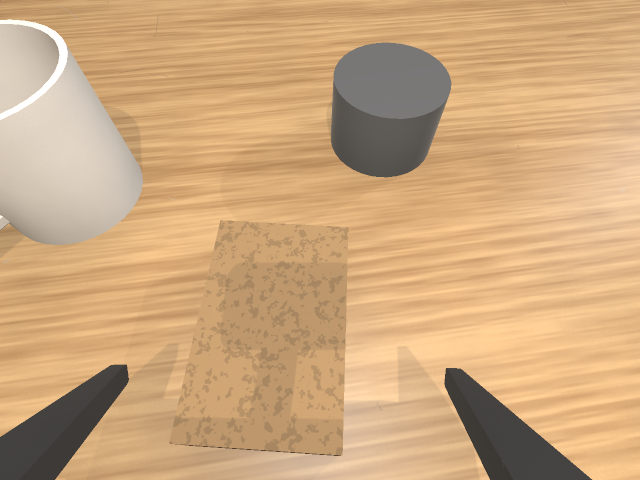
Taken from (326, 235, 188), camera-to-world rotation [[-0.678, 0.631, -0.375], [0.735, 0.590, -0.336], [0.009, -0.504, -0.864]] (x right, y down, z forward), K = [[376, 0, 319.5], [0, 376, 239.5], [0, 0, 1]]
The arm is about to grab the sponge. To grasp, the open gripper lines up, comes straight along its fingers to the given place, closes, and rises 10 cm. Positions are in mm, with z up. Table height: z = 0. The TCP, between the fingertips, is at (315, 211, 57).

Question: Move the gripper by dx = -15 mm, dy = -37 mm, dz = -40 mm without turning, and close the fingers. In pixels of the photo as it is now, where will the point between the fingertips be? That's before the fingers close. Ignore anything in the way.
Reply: (259, 311)

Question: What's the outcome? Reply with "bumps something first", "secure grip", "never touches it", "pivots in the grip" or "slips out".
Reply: secure grip
